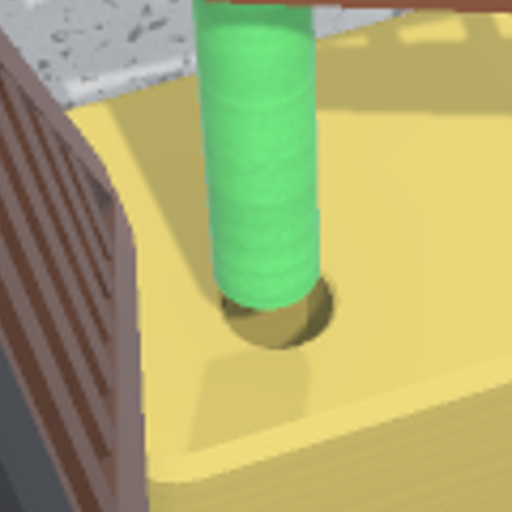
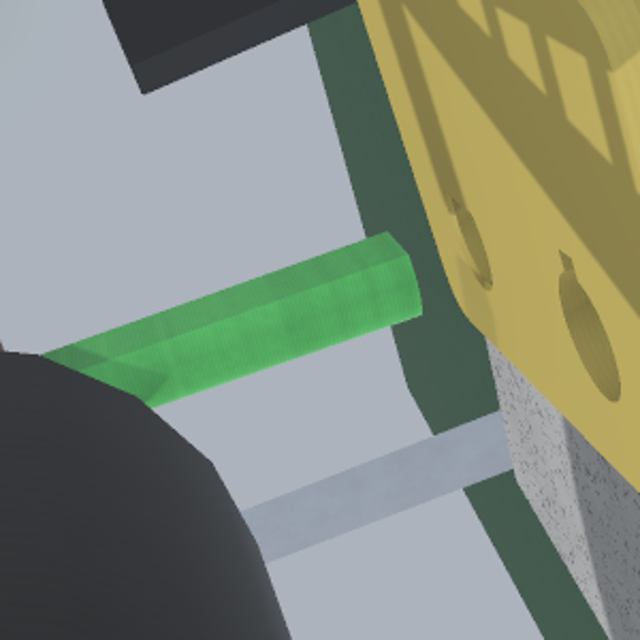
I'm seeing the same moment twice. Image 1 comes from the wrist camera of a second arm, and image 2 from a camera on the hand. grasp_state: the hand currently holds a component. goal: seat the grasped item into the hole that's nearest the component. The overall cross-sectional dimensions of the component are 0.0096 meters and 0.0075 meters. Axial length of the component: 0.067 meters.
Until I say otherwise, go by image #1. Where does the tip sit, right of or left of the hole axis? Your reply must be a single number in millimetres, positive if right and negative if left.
-1

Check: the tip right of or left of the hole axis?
left

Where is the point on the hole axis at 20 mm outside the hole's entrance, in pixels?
[274, 148]

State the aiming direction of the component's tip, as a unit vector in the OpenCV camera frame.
[-0.01, 0.47, 0.88]

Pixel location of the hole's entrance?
[277, 300]

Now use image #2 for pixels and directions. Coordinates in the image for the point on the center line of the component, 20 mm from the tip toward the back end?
[206, 338]

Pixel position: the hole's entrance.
[468, 236]

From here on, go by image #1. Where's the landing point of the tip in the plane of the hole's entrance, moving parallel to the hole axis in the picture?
[267, 312]

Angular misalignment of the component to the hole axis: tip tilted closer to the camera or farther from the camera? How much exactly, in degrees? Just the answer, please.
3.0 degrees closer

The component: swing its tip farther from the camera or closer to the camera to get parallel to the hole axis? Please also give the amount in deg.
3.0 degrees farther

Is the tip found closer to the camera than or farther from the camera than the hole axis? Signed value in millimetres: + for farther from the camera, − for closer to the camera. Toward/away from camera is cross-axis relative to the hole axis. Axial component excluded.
-1

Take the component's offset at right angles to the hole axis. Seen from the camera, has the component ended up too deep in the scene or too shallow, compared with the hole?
Too shallow

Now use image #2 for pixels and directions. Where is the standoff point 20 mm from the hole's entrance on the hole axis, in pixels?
[269, 318]

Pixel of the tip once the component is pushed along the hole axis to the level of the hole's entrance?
[467, 242]

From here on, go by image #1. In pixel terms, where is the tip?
[266, 267]

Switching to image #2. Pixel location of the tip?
[404, 268]

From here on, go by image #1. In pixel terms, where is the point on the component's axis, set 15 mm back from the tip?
[260, 143]

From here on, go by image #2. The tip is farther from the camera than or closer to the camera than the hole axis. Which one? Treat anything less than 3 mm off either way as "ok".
ok
